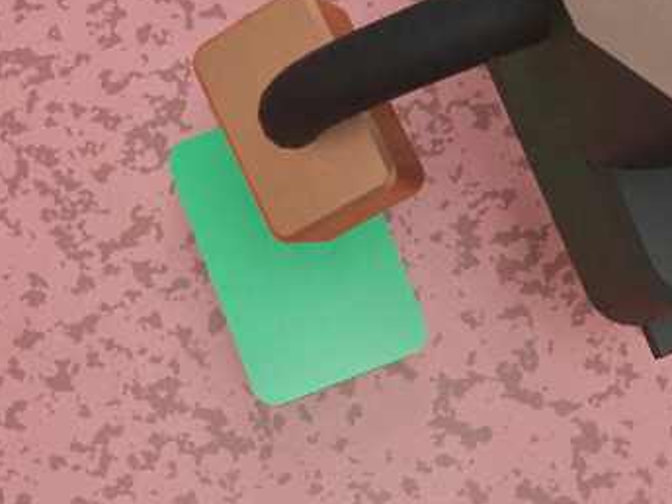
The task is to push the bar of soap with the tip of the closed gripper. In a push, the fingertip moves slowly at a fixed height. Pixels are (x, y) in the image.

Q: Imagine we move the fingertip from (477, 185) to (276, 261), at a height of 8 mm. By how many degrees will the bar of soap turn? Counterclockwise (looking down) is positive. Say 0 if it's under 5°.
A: 0
